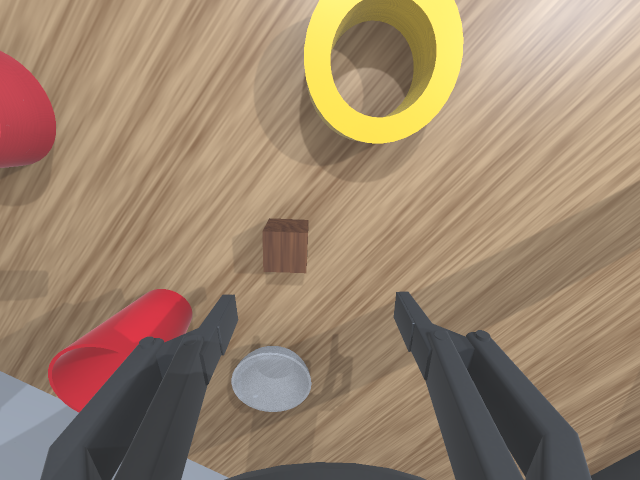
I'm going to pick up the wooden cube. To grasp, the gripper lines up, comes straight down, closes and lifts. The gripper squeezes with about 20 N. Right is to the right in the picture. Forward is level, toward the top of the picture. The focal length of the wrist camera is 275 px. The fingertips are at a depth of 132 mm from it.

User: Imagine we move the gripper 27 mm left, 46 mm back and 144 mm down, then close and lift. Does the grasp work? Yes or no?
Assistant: Yes
